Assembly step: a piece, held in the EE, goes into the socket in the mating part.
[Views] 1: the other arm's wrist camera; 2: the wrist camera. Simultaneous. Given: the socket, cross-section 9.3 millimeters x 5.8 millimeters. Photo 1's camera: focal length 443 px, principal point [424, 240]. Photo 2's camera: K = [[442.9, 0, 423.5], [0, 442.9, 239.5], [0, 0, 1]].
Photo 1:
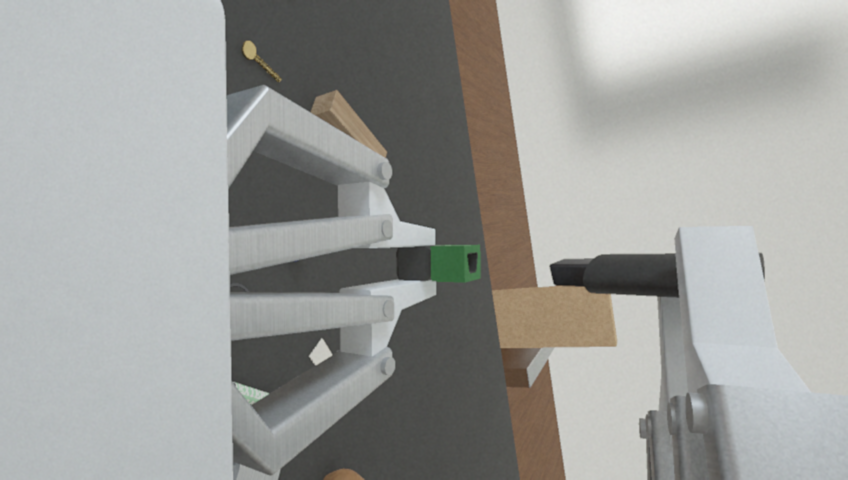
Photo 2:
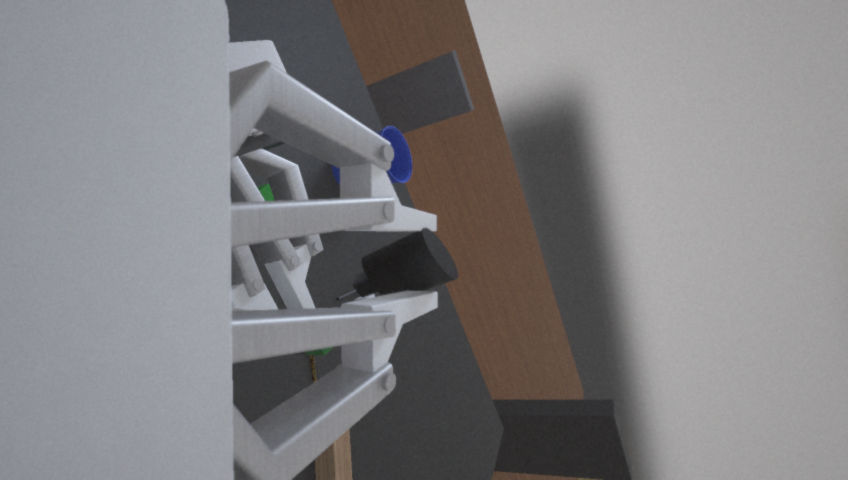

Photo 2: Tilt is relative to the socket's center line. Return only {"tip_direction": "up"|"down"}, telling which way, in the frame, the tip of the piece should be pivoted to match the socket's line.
{"tip_direction": "up"}

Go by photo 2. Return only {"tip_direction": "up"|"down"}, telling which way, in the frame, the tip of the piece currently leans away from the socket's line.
{"tip_direction": "down"}

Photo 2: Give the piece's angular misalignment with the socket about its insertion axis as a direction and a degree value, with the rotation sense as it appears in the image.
anticlockwise 6 deg

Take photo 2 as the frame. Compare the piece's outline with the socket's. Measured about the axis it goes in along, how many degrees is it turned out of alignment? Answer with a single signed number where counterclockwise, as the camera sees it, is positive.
+6 degrees

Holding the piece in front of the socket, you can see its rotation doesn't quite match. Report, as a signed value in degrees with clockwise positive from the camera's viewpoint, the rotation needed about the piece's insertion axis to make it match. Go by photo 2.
+6 degrees

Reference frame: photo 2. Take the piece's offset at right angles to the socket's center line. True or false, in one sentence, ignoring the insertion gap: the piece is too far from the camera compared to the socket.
False, it is not too far from the camera.

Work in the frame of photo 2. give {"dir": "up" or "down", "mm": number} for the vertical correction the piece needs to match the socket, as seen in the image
{"dir": "down", "mm": 17}

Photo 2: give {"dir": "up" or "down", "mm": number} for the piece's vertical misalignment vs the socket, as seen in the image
{"dir": "up", "mm": 17}

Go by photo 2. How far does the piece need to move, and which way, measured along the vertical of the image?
17 mm toward the bottom

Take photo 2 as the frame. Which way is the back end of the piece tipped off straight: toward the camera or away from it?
The back end is tipped toward the camera.

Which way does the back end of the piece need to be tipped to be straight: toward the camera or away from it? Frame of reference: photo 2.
The back end needs to be tipped away from the camera.
